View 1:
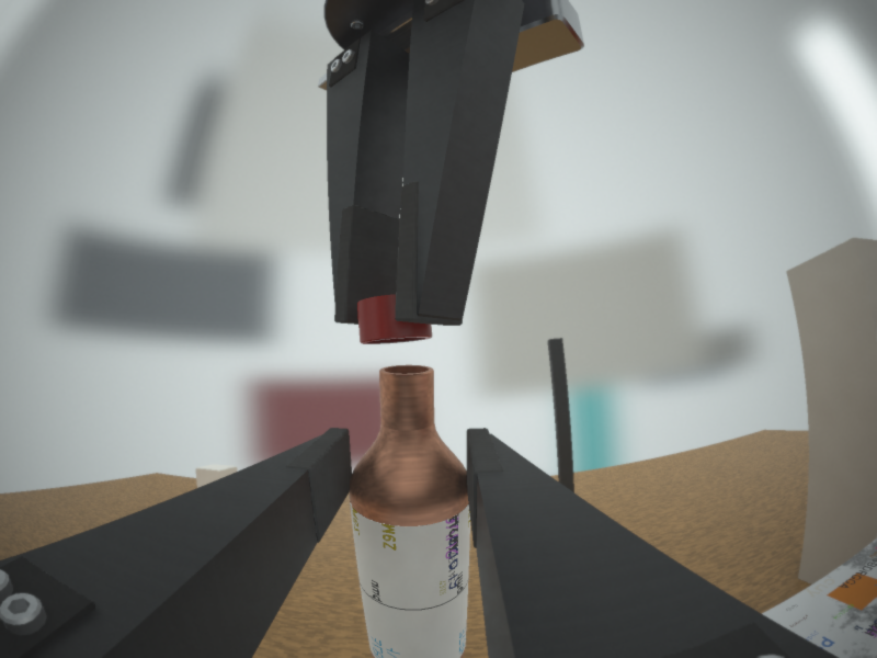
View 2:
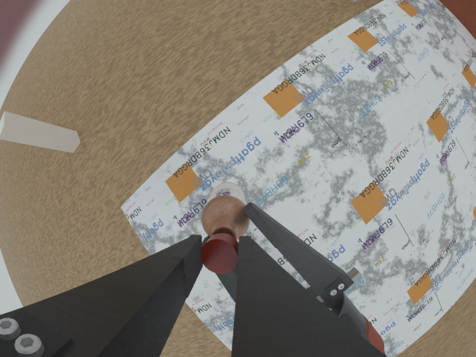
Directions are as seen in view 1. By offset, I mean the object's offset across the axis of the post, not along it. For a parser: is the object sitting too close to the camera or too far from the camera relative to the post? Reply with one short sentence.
It is too close to the camera.

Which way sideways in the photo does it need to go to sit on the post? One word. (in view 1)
right

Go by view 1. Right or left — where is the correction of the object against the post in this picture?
Right

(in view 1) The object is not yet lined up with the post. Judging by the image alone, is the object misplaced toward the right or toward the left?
Toward the left

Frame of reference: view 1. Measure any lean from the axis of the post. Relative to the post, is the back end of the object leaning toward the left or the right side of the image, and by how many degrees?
Toward the left side, 4 degrees

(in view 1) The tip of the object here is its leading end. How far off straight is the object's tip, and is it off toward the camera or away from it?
10°, toward the camera
